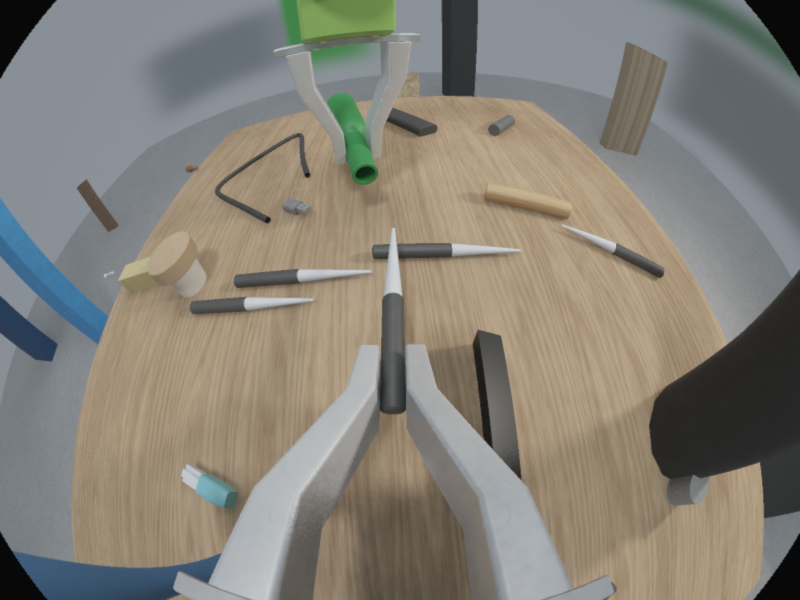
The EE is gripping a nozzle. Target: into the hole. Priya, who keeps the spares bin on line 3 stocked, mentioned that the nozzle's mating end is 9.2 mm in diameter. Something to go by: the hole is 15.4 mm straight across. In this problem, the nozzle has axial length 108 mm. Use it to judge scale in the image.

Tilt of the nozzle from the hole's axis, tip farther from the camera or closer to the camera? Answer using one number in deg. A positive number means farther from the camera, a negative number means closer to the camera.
11

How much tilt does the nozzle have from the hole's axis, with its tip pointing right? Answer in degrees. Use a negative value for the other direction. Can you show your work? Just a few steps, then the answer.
Tip at [393, 228]
50 mm back along its center line: [393, 294]
If it were straight, that would be at [418, 298]
The difference has a component of 22.9 px left
At about 1.98 px/mm, that's 22.9 / 1.98 = 11.6 mm
Its back end leans asin(11.6 / 50) = 13° that way, so its tip points right
Final answer: 13

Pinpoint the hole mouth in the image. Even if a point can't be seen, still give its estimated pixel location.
[365, 174]

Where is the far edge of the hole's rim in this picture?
[368, 182]

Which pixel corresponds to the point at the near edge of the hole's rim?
[362, 167]

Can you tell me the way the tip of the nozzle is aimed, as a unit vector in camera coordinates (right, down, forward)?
[-0.01, -0.82, 0.57]

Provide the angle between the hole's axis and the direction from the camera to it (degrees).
37 degrees

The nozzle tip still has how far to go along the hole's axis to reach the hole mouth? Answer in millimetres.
60.3 mm

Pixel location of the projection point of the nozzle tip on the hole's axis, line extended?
[385, 230]

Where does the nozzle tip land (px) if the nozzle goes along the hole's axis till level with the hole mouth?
[372, 173]
